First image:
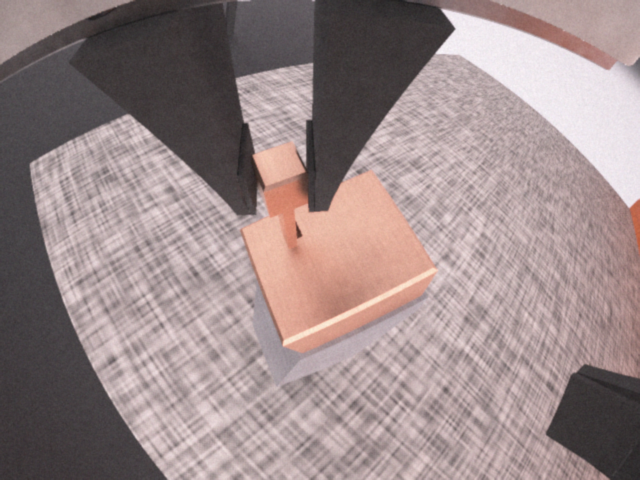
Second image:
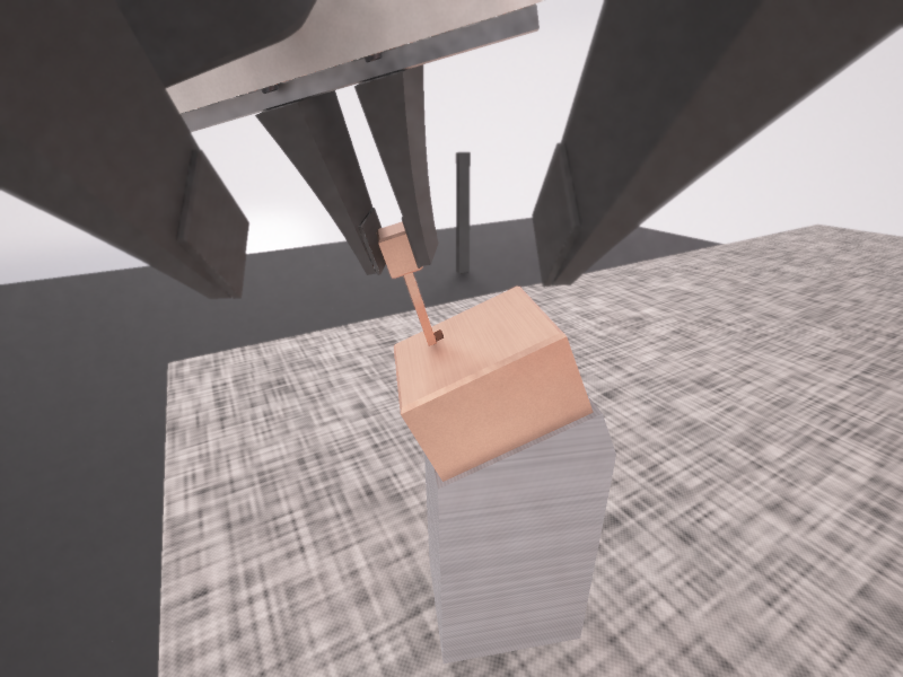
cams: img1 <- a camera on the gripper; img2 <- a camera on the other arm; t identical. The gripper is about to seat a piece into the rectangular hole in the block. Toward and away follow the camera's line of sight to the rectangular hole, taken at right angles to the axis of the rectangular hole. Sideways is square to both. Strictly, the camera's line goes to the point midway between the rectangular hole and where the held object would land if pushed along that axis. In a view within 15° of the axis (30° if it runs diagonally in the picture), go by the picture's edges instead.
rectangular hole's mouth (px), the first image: (293, 229)
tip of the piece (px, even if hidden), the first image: (289, 238)
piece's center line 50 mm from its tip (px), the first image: (279, 173)
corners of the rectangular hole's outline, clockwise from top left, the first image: (285, 222), (294, 218), (302, 236), (293, 240)
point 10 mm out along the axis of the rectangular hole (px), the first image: (288, 218)
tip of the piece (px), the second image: (431, 340)
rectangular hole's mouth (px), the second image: (438, 335)
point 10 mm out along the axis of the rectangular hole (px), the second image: (429, 317)
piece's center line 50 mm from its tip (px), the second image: (396, 240)
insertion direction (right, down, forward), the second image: [0.40, 0.80, 0.46]
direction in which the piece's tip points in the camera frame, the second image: [0.25, 0.78, 0.57]
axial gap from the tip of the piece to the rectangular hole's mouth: 1.3 mm
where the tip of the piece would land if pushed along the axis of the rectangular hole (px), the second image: (432, 342)
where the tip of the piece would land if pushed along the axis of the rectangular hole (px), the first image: (290, 240)
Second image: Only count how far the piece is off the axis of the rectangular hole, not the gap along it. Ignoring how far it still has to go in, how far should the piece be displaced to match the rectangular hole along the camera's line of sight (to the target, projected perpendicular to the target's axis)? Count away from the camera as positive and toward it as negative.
+3.8 mm
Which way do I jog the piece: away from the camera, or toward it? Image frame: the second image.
away
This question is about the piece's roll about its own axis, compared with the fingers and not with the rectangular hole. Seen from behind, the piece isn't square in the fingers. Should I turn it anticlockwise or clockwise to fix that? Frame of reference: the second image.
clockwise
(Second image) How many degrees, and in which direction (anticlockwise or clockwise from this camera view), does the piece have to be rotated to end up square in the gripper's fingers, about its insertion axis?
20°, clockwise
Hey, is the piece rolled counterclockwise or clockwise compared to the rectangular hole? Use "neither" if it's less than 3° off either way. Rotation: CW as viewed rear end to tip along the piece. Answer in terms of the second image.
neither
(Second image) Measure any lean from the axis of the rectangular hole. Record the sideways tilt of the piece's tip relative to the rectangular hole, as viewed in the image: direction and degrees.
Left, 7°
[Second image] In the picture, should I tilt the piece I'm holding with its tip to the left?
No
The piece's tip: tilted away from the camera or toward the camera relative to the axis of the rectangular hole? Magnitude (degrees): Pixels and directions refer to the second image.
away, 9°
